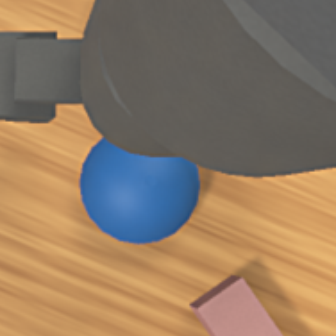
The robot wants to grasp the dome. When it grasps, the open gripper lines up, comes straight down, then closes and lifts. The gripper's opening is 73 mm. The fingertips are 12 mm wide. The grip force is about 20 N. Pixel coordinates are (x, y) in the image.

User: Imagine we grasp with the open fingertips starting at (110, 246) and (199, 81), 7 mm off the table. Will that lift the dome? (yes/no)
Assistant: yes
